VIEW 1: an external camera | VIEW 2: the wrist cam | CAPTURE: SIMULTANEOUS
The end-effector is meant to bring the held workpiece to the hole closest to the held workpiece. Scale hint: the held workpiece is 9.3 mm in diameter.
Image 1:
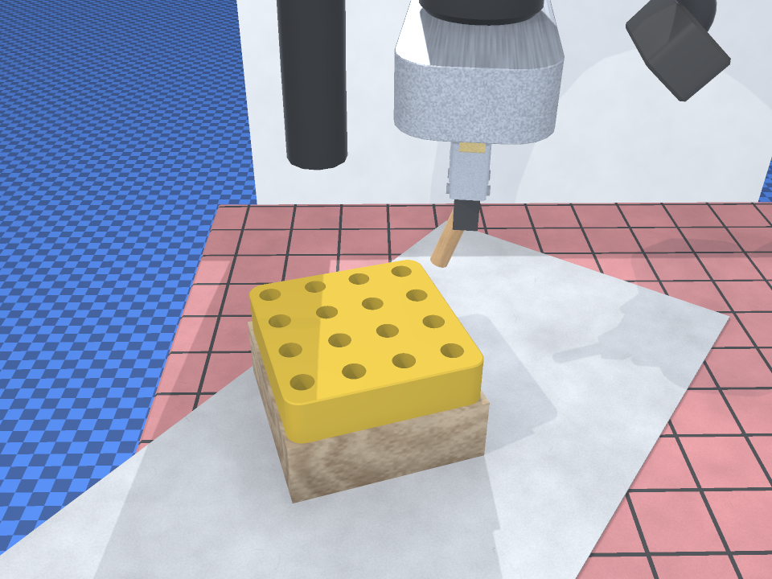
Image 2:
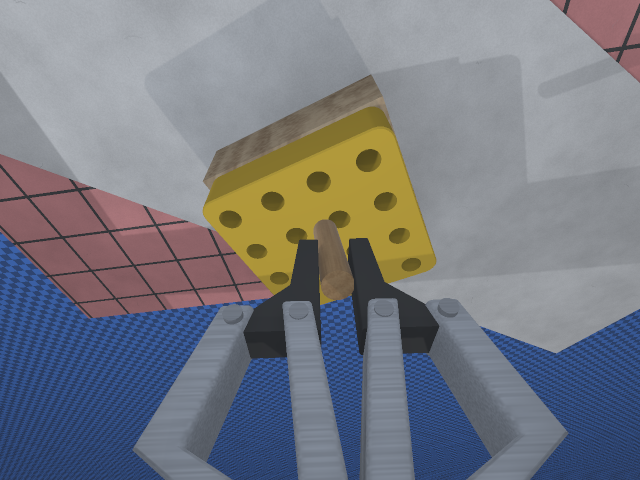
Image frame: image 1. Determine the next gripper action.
Tilt the held workpiece's tail end 19° left and 3° away from the camera, pivoting on its tip. Move the held workpiece 1.2 mm left and 1.5 mm away from the camera. Then guide it straight in.
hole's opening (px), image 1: (433, 321)
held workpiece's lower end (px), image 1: (438, 261)
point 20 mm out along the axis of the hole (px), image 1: (435, 290)
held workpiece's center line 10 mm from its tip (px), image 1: (446, 246)
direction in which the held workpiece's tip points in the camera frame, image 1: [-0.32, 0.74, 0.60]
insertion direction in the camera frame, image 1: [-0.01, 0.83, 0.56]
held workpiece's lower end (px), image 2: (325, 230)
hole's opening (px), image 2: (318, 182)
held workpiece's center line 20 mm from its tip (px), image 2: (329, 251)
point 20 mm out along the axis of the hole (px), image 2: (320, 206)
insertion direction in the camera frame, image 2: [-0.03, -0.66, 0.75]
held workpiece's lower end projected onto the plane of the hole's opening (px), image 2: (321, 179)
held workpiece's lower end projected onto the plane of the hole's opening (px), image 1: (435, 323)
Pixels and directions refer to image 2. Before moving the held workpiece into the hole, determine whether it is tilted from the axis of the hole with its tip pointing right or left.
left
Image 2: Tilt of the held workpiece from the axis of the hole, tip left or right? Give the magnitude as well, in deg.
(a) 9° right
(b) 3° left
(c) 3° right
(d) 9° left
b
